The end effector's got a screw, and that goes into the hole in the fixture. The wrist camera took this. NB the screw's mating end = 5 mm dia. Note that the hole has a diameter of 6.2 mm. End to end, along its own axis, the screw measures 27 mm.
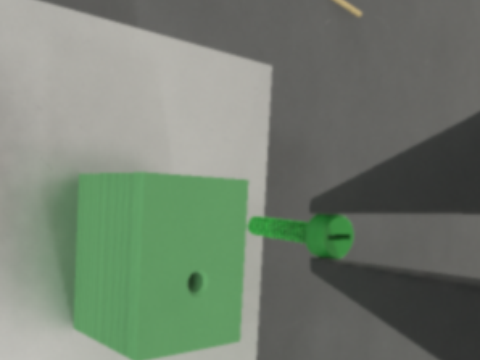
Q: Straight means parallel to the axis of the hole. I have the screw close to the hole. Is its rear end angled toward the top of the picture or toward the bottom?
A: Bottom
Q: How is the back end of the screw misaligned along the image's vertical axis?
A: Tilted down
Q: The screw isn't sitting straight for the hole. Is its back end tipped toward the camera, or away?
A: Toward
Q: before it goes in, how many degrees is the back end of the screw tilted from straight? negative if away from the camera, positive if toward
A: +9°
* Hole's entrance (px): (197, 283)
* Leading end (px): (254, 225)
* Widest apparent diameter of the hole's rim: 21 px
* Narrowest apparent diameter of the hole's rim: 15 px
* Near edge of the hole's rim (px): (190, 282)
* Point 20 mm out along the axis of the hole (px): (250, 296)
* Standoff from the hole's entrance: 20 mm
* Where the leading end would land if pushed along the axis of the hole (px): (202, 220)
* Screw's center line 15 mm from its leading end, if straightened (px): (304, 230)
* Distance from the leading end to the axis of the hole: 18 mm
